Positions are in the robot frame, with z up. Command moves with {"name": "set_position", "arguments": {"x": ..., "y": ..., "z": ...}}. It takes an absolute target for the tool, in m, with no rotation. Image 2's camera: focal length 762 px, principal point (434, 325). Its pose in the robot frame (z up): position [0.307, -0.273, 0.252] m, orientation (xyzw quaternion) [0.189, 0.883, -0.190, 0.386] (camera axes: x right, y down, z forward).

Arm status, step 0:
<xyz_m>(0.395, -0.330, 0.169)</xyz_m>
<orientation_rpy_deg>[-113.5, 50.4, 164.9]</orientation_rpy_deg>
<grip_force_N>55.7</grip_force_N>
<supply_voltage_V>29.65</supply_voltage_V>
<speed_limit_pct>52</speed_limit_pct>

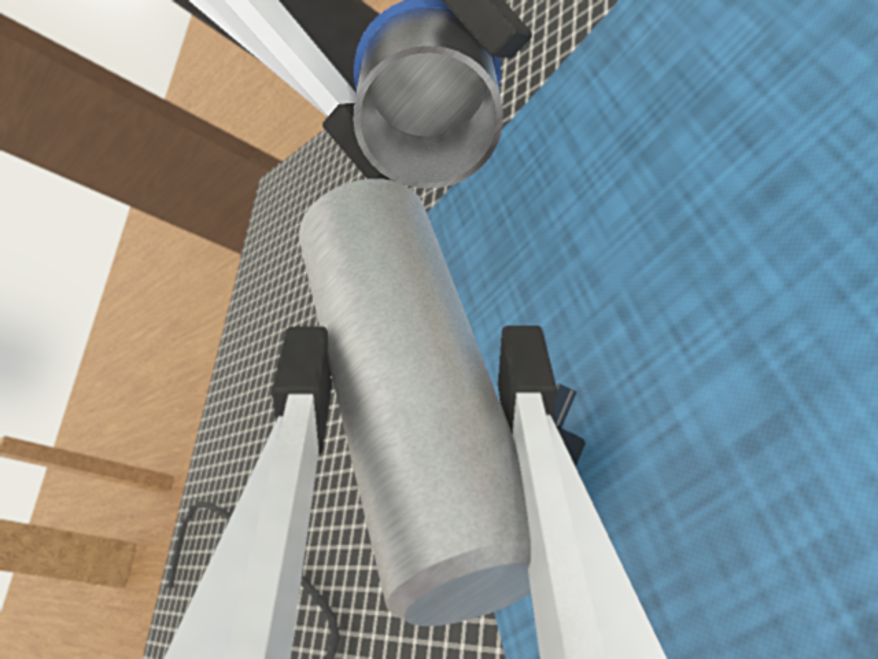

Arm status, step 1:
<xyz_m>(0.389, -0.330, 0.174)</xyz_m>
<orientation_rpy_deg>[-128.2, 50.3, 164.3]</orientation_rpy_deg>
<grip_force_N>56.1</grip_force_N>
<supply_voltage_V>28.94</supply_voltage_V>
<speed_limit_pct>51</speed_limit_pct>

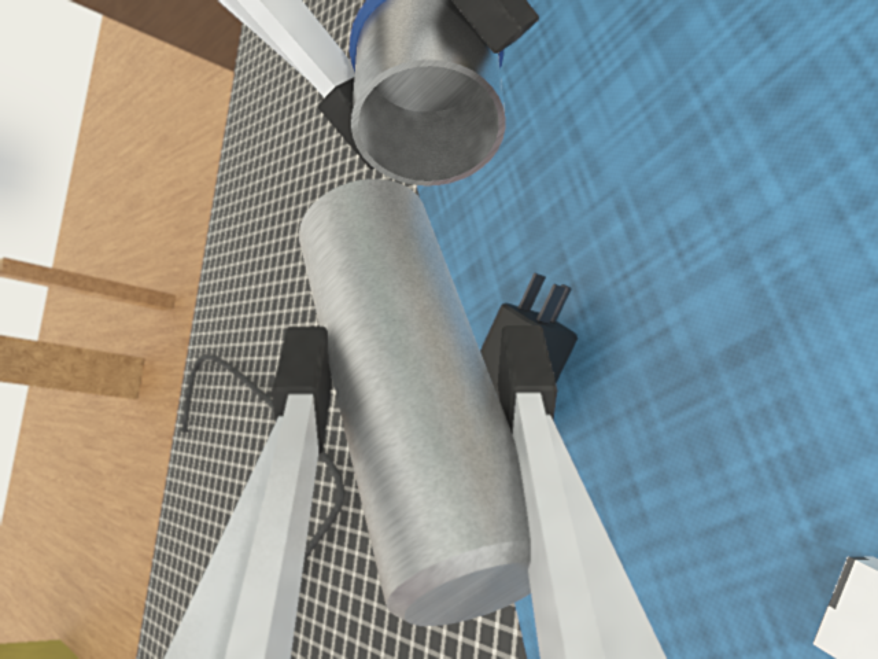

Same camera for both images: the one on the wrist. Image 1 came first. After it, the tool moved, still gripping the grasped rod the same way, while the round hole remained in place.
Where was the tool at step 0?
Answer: (0.395, -0.330, 0.169)
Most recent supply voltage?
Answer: 28.94 V
